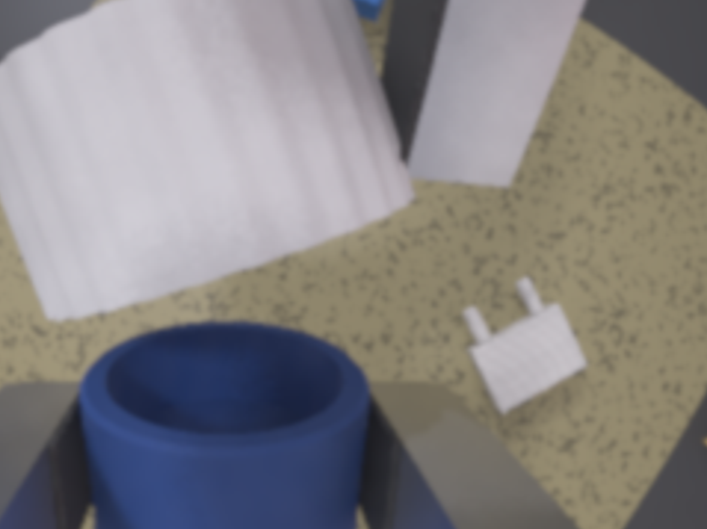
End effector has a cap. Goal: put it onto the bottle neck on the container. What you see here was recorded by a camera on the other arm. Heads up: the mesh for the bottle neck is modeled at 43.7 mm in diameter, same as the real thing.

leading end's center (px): [227, 247]
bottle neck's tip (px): [224, 372]
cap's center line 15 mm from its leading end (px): [191, 142]
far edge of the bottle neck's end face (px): [224, 320]
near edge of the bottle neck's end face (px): [224, 447]
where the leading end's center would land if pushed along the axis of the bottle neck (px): [228, 381]
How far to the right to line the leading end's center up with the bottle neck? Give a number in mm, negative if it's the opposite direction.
-0.5
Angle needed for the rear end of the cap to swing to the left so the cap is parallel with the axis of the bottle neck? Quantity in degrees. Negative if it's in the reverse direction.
-18
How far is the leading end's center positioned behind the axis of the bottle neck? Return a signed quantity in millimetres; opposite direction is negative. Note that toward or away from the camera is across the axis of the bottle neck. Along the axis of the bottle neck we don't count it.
-2.9
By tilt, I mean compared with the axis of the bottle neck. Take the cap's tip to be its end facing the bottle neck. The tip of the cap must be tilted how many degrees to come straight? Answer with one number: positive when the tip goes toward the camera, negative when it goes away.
-10°
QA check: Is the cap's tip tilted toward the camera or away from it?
The tip is tilted 10° toward the camera.
